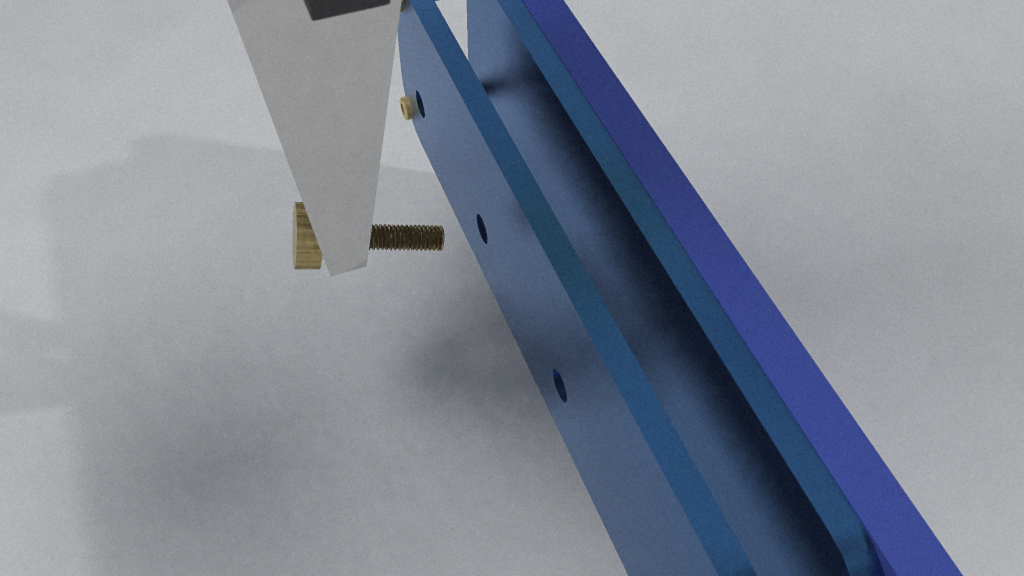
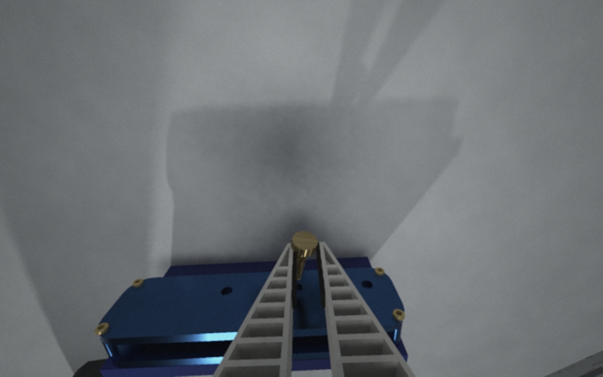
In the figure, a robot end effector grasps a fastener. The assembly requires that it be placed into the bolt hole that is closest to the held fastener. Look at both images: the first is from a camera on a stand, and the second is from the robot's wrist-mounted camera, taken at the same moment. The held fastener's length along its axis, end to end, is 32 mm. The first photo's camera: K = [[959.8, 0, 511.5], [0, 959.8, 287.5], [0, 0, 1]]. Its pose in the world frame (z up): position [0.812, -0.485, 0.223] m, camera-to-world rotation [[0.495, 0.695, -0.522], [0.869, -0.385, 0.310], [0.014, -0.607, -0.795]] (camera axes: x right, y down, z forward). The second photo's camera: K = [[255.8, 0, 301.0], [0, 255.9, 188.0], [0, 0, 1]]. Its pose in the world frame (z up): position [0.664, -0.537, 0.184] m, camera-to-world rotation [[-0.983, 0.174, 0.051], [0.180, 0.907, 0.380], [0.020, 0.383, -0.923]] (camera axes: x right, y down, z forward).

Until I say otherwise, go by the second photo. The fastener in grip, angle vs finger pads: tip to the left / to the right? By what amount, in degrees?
11° left

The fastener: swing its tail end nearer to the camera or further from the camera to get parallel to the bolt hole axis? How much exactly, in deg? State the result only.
13° further

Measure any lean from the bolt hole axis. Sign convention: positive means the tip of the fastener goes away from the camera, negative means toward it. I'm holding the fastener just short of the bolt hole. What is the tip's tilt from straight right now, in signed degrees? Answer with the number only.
13

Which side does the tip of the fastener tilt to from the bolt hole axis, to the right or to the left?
Left
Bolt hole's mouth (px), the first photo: (482, 229)
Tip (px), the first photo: (441, 238)
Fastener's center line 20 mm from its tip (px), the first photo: (351, 236)
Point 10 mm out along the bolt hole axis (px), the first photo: (440, 241)
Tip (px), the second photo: (296, 276)
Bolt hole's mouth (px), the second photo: (296, 287)
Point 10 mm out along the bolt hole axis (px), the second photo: (296, 275)
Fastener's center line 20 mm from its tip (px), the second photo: (301, 255)
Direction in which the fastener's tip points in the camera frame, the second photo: [-0.16, 0.81, 0.57]
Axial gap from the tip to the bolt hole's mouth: 9.6 mm
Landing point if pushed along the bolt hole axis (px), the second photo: (297, 288)
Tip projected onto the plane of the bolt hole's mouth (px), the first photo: (481, 226)
